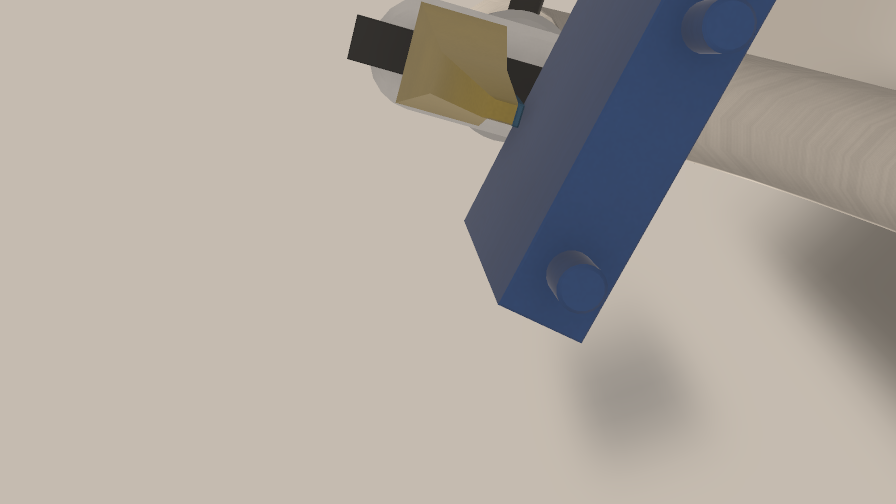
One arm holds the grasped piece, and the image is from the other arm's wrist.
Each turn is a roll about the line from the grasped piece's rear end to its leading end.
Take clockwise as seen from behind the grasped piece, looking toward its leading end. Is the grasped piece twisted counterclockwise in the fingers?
Yes
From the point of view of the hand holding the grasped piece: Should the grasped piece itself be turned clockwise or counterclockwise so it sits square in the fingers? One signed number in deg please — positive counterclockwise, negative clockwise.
-11
